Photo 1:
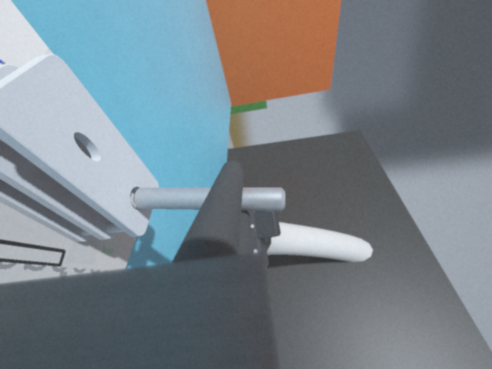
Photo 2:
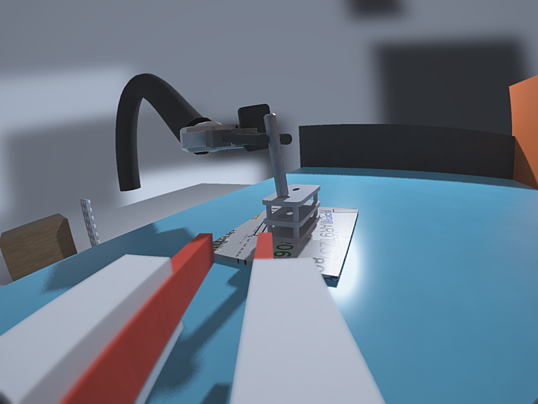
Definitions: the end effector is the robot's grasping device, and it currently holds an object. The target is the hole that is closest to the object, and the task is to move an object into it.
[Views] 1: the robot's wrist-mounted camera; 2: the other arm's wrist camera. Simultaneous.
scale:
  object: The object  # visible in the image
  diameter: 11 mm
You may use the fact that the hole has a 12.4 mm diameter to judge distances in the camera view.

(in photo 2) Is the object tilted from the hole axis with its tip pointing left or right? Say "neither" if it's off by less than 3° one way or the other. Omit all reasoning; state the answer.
right
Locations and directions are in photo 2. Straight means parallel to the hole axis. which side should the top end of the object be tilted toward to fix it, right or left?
right
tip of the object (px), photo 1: (138, 198)
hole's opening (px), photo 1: (137, 198)
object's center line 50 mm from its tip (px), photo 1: (231, 198)
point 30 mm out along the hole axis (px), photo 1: (192, 191)
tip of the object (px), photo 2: (283, 196)
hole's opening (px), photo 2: (283, 197)
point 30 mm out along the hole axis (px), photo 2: (281, 164)
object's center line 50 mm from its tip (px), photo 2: (274, 142)
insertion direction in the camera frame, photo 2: [0.06, 0.97, 0.25]
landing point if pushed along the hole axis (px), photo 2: (283, 197)
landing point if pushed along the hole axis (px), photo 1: (137, 198)
